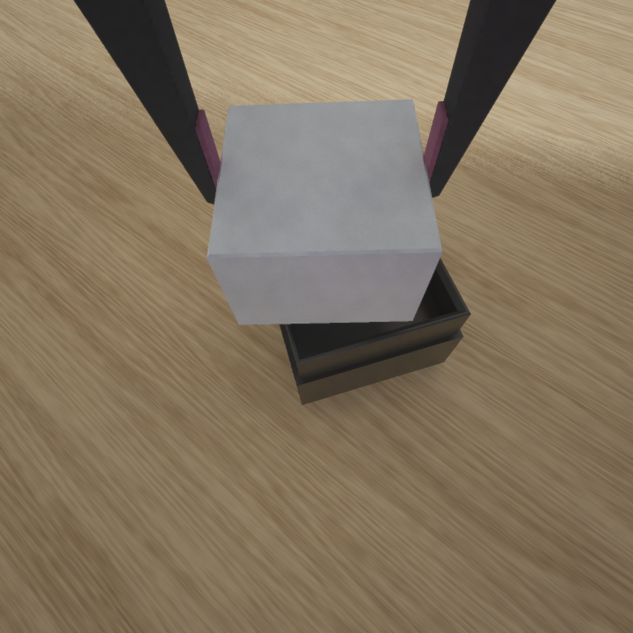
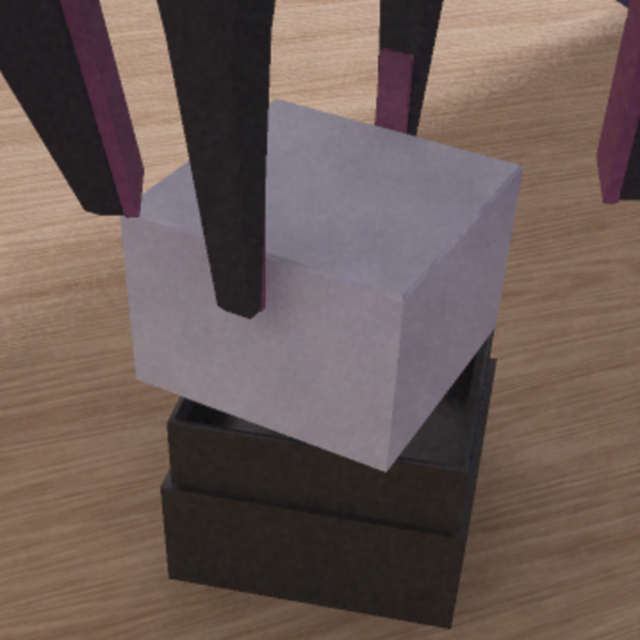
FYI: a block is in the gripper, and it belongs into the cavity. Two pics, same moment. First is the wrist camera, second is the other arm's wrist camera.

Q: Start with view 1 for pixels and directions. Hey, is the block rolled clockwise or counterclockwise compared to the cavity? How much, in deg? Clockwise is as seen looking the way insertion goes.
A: Clockwise, 16.0 degrees
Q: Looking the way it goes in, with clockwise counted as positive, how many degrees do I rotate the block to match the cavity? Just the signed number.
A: -16.0
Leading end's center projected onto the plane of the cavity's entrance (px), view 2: [322, 386]
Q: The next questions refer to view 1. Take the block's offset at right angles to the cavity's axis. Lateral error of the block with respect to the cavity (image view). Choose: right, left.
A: Left
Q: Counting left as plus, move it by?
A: -13 mm
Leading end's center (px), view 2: [323, 354]
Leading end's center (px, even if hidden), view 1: [323, 253]
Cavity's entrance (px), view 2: [345, 358]
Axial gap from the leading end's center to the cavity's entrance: 9 mm
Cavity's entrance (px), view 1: [355, 264]
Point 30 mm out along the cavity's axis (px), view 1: [361, 212]
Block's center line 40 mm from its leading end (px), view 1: [321, 169]
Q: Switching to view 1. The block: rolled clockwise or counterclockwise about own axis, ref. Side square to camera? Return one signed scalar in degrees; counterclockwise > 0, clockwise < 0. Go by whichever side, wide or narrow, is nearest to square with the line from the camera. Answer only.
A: 0.0
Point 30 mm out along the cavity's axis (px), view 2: [352, 244]
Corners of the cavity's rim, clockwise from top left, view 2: [253, 273], [484, 308], [456, 459], [185, 414]
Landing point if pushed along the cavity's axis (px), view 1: [324, 266]
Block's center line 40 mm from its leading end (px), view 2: [331, 186]
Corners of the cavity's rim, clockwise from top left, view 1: [265, 226], [398, 193], [459, 308], [303, 353]
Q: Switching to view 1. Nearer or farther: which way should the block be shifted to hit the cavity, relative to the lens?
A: Farther
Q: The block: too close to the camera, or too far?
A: Too close
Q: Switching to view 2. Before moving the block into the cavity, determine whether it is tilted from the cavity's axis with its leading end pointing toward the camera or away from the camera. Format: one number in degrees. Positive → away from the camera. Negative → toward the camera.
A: 0.0
